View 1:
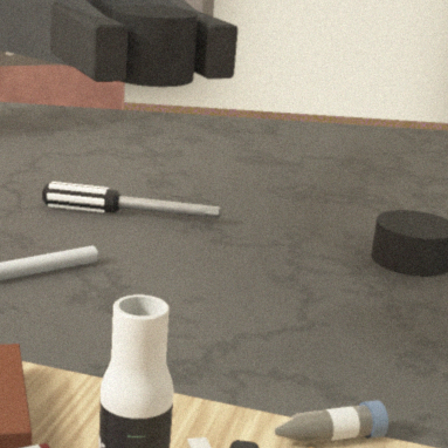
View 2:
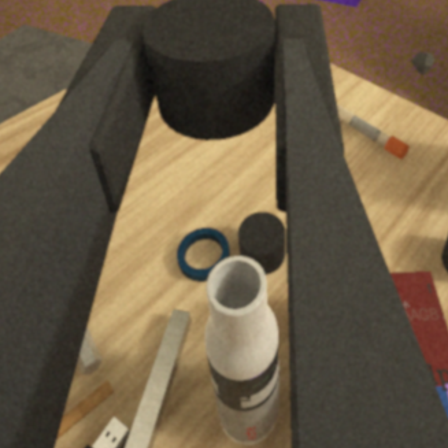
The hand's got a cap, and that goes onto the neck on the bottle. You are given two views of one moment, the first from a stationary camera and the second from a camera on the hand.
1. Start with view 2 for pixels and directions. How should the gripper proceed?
It's lined up and straight, so push it straight on.
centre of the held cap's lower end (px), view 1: (151, 78)
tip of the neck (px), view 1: (141, 306)
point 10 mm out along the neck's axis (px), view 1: (142, 279)
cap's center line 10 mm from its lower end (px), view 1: (153, 45)
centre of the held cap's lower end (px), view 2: (217, 98)
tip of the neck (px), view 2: (236, 283)
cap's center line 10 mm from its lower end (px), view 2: (213, 62)
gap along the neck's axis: 77 mm
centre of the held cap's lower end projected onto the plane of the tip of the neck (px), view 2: (236, 285)
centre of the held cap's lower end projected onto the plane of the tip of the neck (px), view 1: (140, 305)

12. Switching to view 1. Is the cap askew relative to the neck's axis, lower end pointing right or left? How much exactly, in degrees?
0°
